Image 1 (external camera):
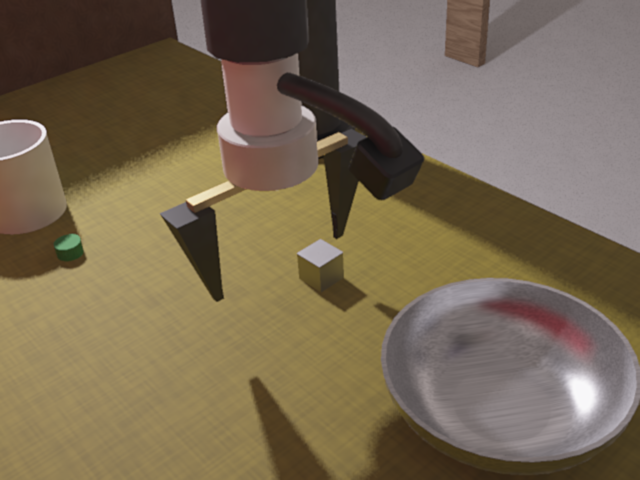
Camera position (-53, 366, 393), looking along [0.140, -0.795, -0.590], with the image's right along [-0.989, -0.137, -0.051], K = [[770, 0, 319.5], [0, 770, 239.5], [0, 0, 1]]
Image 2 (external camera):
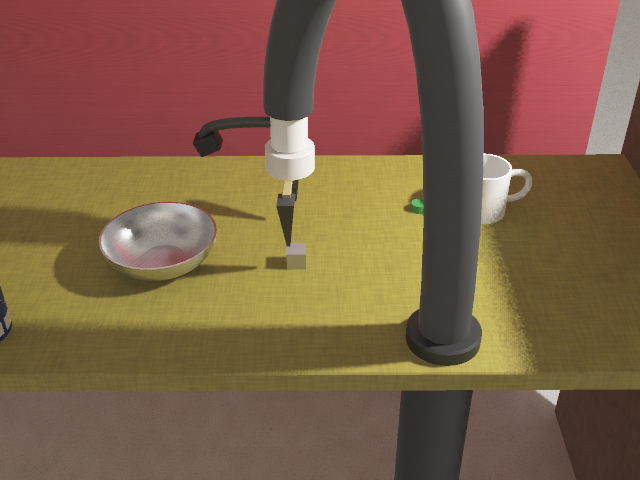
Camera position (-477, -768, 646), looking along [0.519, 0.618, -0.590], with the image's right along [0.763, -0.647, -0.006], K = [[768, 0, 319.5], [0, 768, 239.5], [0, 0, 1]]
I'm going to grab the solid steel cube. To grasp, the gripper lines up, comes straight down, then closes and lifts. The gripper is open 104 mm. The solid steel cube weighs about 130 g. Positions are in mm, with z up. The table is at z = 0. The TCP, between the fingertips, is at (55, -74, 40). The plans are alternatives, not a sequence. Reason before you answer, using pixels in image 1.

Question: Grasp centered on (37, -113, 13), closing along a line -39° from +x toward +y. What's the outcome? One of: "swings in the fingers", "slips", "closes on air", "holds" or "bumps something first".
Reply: Open fingertips: (272, 238) and (360, 293)
Their height above the table: 13 mm
Way in: clear.
The fingers overlap it by 13 mm from their tips.
Width at the pads: 25 mm
Once gripped, the pads press on it head-on.
Weight: about 130 g
Center of mass: (320, 265), 2 mm horizontally from the middle of where it's gripped
The pads can hold that.
Answer: holds

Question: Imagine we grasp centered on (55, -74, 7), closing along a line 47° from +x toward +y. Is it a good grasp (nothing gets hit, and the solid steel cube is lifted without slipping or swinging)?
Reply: Open fingertips: (228, 331) and (336, 271)
Their height above the table: 7 mm
Way in: a finger hits the solid steel cube at (337, 254).
Answer: No.

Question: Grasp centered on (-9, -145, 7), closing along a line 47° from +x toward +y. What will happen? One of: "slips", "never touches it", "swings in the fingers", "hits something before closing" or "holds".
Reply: Open fingertips: (327, 275) and (420, 224)
Their height above the table: 7 mm
Way in: a finger hits the solid steel cube at (324, 256).
Answer: hits something before closing

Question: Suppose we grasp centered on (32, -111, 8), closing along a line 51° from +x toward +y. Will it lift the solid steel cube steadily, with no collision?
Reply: Open fingertips: (271, 301) and (366, 242)
Their height above the table: 8 mm
Way in: clear.
The fingers overlap it by 18 mm from their tips.
Width at the pads: 25 mm
Once gripped, the pads press on it head-on.
Weight: about 130 g
Center of mass: (320, 265), 0 mm horizontally from the middle of where it's gripped
The pads can hold that.
Answer: Yes

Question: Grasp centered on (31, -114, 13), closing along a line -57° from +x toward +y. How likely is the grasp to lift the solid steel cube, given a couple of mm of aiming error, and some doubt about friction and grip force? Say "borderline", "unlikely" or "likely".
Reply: Open fingertips: (296, 230) and (351, 301)
Their height above the table: 13 mm
Way in: clear.
The fingers overlap it by 13 mm from their tips.
Width at the pads: 28 mm
Once gripped, the pads press on it about 15° from head-on.
Weight: about 130 g
Center of mass: (320, 265), 2 mm horizontally from the middle of where it's gripped
The pads can hold that.
Answer: likely

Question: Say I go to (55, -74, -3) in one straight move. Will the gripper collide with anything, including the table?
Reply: Path of the gripper's tip: (281, 266) to (285, 310)
Height above the table: 40 mm to -3 mm
After 15 mm, a finger hits the solid steel cube at (337, 254).
Answer: Yes.

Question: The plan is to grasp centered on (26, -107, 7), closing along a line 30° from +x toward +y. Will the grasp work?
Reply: Open fingertips: (265, 293) and (386, 257)
Their height above the table: 7 mm
Way in: clear.
The fingers overlap it by 19 mm from their tips.
Width at the pads: 28 mm
Once gripped, the pads press on it about 10° from head-on.
Weight: about 130 g
Center of mass: (320, 265), 8 mm horizontally from the middle of where it's gripped
The pads can hold that.
Answer: Yes

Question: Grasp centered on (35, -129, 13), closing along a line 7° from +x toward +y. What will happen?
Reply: Open fingertips: (256, 254) and (383, 249)
Their height above the table: 13 mm
Way in: clear.
The fingers overlap it by 13 mm from their tips.
They meet a corner or a slope.
That's too steep for friction to hold.
Answer: It slips out as the fingers close.
